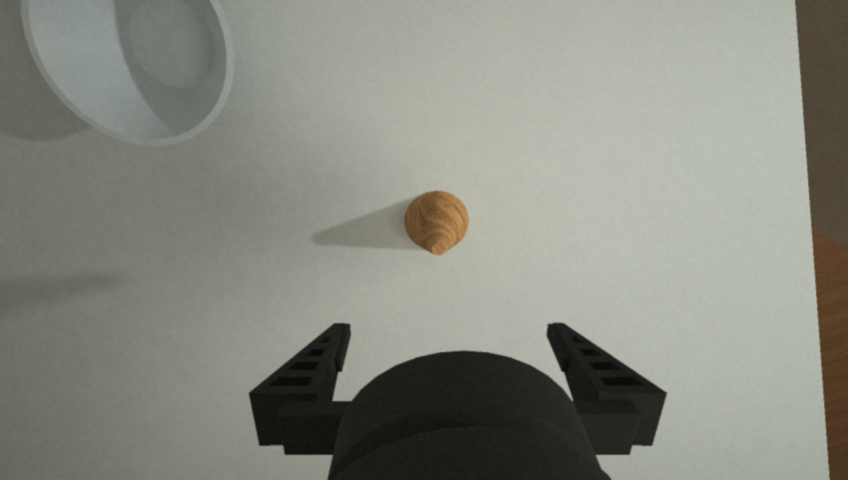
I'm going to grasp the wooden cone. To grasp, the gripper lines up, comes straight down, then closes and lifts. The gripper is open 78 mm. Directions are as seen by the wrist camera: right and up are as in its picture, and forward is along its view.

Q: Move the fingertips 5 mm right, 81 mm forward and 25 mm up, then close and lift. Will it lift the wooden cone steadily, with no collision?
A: No
